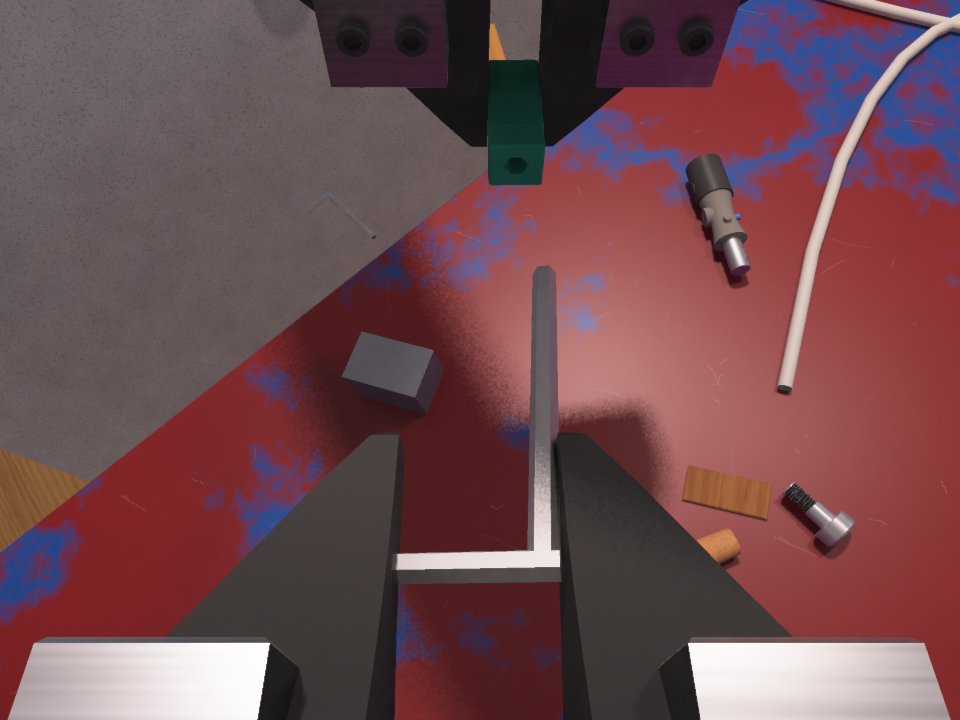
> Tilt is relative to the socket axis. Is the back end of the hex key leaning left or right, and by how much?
Left, 3°
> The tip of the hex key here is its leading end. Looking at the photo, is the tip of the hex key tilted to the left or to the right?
To the right.
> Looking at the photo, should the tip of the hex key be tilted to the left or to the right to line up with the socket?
To the left.
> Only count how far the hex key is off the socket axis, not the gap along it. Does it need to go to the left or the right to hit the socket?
left
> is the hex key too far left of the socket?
no
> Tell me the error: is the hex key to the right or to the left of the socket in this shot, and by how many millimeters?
To the right, 3.4 millimeters
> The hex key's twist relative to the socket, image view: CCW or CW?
CCW
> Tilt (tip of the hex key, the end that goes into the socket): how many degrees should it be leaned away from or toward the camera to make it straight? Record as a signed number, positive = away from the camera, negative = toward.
-9°
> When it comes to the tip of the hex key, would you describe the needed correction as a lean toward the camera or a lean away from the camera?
Toward
